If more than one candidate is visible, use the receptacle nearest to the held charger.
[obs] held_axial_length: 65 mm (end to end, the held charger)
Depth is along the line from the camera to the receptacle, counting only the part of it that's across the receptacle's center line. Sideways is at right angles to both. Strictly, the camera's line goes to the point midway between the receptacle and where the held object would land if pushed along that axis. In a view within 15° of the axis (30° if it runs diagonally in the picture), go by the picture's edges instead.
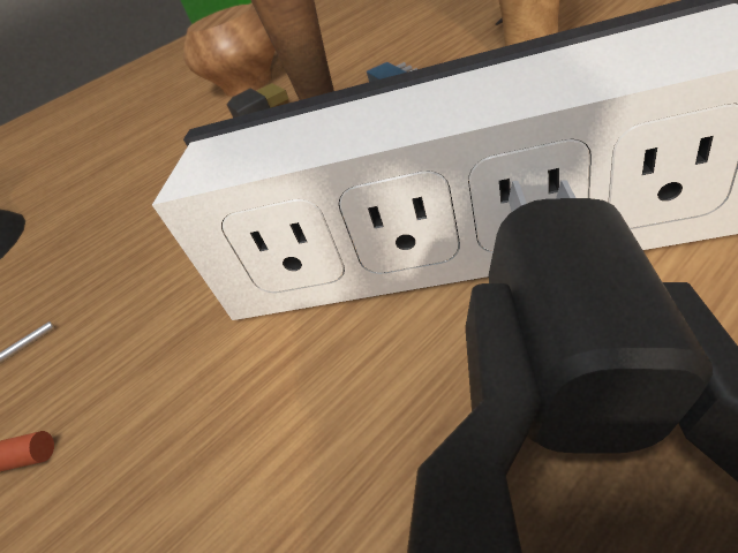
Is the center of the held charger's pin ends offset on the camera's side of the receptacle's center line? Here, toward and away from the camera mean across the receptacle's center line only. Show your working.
Leading end at (532, 205), receptacle at (530, 201)
Gap along the axis ≈ 1.1 mm
Pushed straight in, it lands at (531, 203)
Its miss has a component of 2.2 px away from the camera
Scale that way ≈ 2.85 px/mm
Offset = 2.2 / 2.85 = 0.8 mm
Answer: No
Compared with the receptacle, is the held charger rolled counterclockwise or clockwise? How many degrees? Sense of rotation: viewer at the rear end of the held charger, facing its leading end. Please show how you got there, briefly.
Across its leading end, its midline runs from (506, 205) to (558, 205)
Matched to the receptacle, that would run from (506, 210) to (559, 200)
So it's rolled about 14° clockwise
Answer: Clockwise, 14°
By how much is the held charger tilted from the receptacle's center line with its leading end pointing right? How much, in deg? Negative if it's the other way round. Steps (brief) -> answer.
Leading end at (532, 205)
50 mm back along its center line: (589, 350)
If it were straight, that would be at (589, 350)
The difference has a component of 0.0 px left
At about 5.38 px/mm, that's 0.0 / 5.38 = 0.0 mm
Its rear end leans asin(0.0 / 50) = 0° that way
Answer: 0
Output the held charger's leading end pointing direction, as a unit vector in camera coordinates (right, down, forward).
[0.02, -0.69, 0.73]
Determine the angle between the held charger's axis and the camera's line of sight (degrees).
38°
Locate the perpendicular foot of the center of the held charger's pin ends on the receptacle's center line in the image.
(530, 204)
